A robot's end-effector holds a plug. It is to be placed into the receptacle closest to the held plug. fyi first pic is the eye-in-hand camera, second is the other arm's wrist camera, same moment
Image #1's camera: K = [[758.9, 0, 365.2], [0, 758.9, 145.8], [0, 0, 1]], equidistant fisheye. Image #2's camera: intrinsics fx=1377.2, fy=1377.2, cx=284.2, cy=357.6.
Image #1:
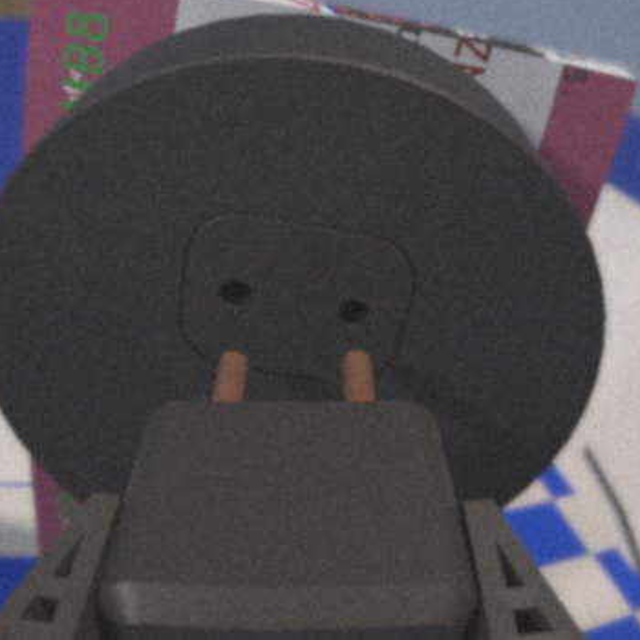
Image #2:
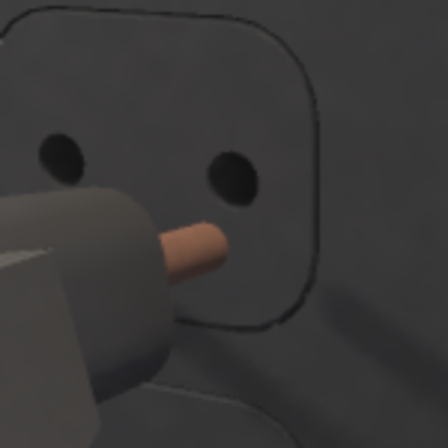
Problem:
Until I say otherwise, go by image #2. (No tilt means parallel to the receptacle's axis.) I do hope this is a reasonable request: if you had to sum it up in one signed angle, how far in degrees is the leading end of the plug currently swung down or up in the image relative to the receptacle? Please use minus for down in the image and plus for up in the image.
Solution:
-5°

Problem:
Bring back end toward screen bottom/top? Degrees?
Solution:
Toward screen bottom, 5°

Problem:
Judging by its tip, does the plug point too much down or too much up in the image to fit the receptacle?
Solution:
down

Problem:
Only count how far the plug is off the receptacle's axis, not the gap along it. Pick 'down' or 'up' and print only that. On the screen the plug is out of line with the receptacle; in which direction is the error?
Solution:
down

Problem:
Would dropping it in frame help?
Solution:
No

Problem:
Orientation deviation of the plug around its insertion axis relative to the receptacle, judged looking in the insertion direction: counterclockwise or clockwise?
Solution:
counterclockwise

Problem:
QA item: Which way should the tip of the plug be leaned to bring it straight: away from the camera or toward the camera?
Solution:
The tip should be leaned 2° toward the camera.
